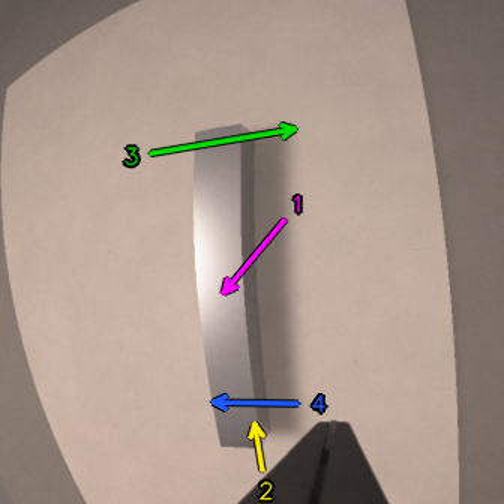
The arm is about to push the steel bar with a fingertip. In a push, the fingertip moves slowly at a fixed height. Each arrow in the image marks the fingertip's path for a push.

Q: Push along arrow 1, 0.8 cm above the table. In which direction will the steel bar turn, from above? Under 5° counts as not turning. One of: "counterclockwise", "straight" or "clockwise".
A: counterclockwise
